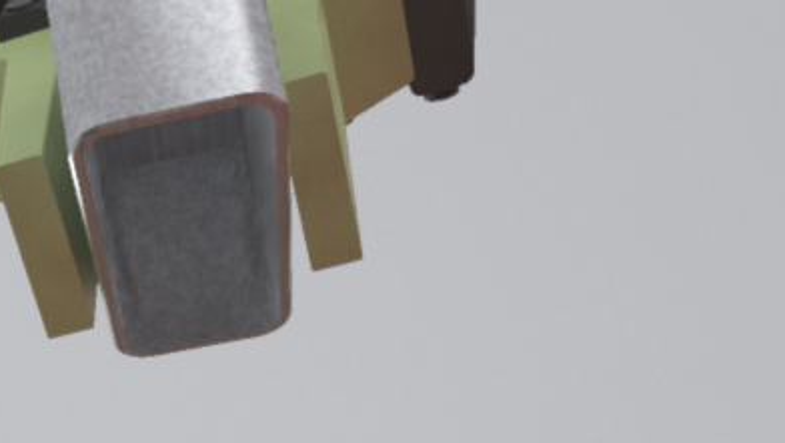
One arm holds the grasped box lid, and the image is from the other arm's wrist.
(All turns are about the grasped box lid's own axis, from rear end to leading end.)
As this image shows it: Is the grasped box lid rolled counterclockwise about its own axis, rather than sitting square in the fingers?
No
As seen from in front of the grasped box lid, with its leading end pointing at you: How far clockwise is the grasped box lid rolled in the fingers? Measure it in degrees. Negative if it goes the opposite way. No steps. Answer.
6.9
